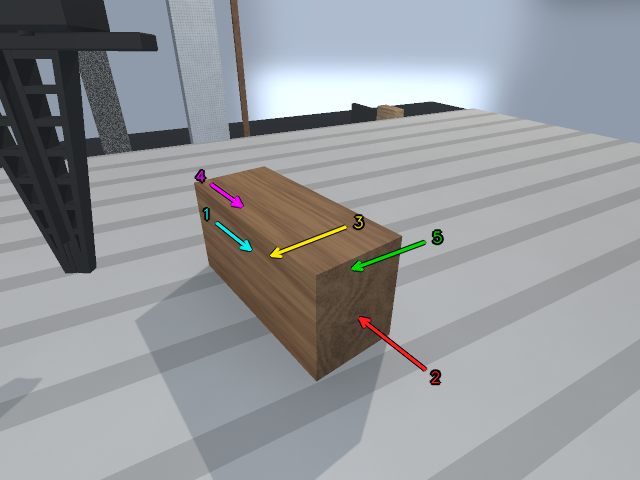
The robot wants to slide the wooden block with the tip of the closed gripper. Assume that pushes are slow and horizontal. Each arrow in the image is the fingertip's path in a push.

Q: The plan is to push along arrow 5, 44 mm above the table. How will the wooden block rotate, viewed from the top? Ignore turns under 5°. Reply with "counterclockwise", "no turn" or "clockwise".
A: clockwise
